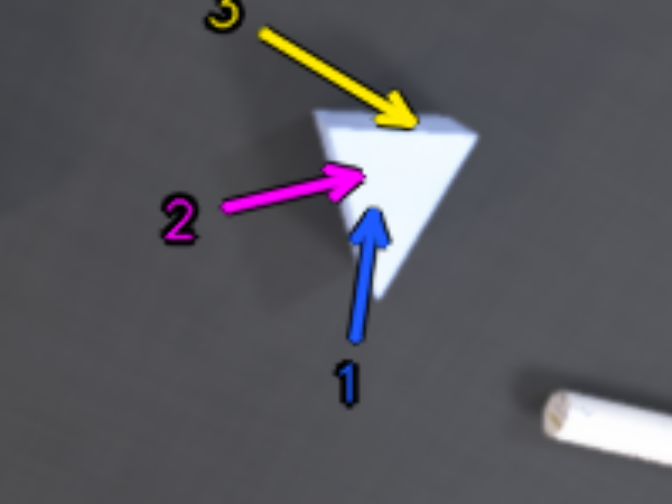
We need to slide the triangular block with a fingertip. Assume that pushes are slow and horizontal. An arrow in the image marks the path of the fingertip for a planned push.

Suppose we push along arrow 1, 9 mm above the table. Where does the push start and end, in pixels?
From (355, 338) to (373, 214)

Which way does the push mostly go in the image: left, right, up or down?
up

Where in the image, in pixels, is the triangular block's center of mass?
(383, 179)

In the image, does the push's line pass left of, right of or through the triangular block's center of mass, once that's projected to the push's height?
Through it

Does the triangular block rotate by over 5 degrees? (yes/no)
no
